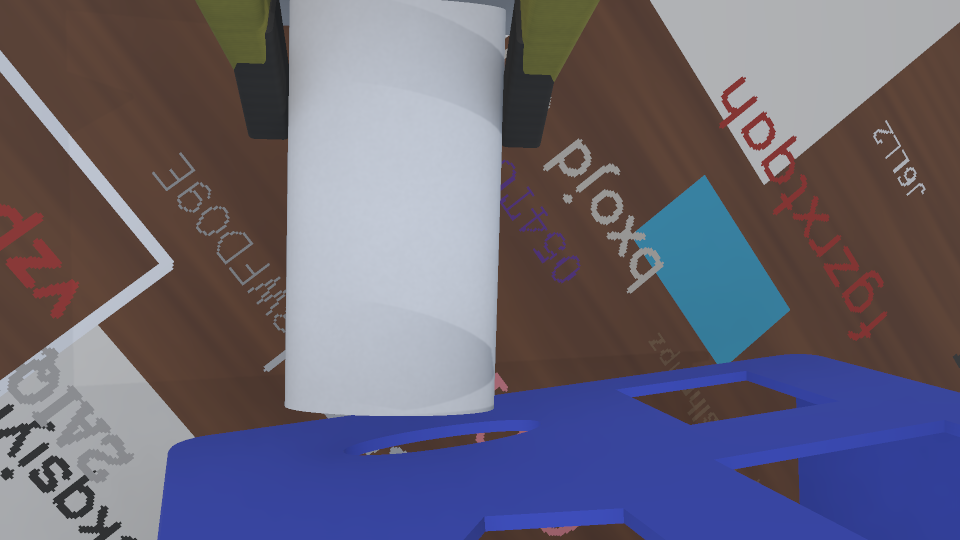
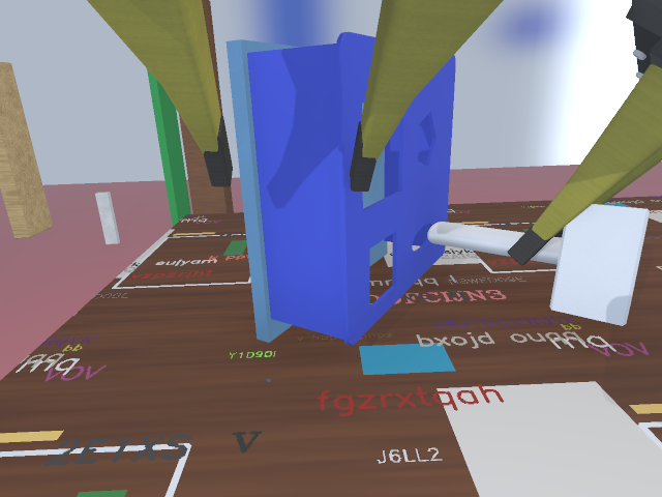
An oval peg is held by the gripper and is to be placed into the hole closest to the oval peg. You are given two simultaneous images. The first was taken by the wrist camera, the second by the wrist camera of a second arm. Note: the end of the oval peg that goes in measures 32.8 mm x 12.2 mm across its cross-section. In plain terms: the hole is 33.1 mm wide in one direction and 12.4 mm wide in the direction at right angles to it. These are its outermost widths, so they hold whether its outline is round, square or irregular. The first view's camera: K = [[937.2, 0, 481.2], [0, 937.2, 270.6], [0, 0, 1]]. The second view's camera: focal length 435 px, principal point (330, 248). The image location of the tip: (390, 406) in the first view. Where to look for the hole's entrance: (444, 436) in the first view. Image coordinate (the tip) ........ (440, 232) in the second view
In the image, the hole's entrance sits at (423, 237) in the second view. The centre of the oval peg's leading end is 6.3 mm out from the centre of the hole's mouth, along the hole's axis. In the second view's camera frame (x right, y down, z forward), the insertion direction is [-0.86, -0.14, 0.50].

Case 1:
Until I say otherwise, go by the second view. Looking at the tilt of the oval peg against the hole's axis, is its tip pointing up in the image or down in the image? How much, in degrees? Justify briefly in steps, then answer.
Tip at (440, 232)
50 mm back along its center line: (538, 247)
If it were straight, that would be at (540, 245)
The difference has a component of 2.6 px down in the image
At about 2.08 px/mm, that's 2.6 / 2.08 = 1.2 mm
Its tail end leans asin(1.2 / 50) = 1° that way, so its tip points up in the image
=> up, 1°
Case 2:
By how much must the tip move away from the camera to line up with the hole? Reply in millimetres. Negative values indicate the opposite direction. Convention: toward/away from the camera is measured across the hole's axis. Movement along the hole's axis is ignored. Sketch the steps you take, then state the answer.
The second view: tip at (440, 232), hole at (423, 237)
The first view: tip at (390, 406), hole at (444, 436)
Let g be the gap along the axis, d the offset away from the second view's camera, and s the offset downward in the second view
s ≈ -3.6 mm
In the second view it looks 8.5 mm out along the axis: 0.95 g + 0.31 d = 8.5
In the first view it looks -8.2 mm across the axis (right is positive): -1.0 d + 0.09 s = -8.2
Solving: g = 6.4 mm, d = 7.9 mm
=> -7.9
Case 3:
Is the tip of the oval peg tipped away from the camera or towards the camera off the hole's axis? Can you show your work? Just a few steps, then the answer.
If it were straight, the oval peg would be seen about 74° from end-on
It's seen about 68° from end-on
Its tail end leans 74 - 68 = 6° towards the camera, so its tip points away from the camera
=> away
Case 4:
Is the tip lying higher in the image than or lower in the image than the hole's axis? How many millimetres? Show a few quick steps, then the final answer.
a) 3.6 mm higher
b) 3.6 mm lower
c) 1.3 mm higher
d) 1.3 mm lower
Tip at (440, 232), hole at (423, 237)
Gap along the axis ≈ 6.3 mm
Pushed straight in, it lands at (428, 231)
Its miss has a component of 6.6 px up in the image
Scale that way ≈ 1.85 px/mm
Offset = 6.6 / 1.85 = 3.6 mm
=> a
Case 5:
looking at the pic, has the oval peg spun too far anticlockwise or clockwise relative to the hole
clockwise
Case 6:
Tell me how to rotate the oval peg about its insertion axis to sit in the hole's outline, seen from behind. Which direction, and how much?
Counterclockwise, 12 degrees
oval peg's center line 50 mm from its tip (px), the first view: (397, 85)
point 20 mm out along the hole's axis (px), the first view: (435, 314)
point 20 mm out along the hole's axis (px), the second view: (460, 242)
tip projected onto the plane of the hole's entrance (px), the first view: (393, 446)
